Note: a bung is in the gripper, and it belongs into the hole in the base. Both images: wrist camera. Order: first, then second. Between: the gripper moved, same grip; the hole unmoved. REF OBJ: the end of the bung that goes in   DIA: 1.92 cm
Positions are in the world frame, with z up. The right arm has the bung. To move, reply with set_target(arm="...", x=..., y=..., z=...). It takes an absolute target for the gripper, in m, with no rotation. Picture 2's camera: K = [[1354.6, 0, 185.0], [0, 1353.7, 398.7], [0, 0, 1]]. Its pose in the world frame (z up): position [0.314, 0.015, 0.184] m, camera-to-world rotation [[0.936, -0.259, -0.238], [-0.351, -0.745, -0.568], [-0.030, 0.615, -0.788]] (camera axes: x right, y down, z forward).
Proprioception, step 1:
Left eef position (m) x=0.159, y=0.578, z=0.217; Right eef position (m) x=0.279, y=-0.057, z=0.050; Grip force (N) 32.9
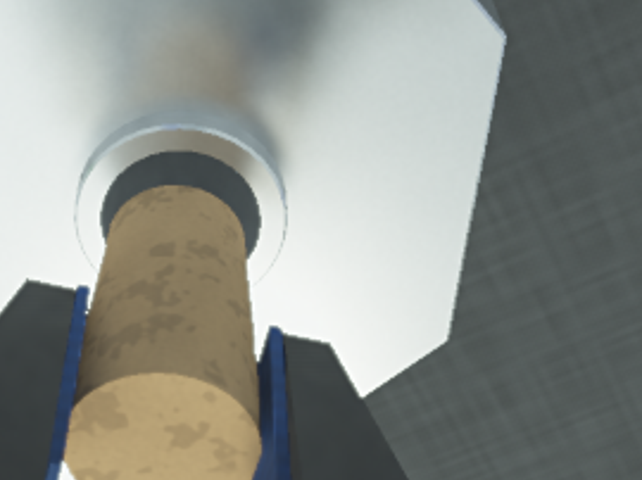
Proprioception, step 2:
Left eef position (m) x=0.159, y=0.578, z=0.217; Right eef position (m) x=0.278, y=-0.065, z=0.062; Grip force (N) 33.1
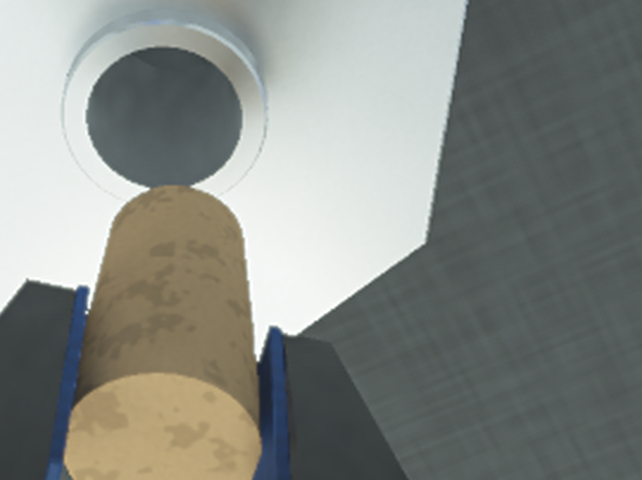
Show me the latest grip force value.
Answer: 33.1 N
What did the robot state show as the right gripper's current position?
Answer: x=0.278, y=-0.065, z=0.062
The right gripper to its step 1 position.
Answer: set_target(arm="right", x=0.279, y=-0.057, z=0.050)
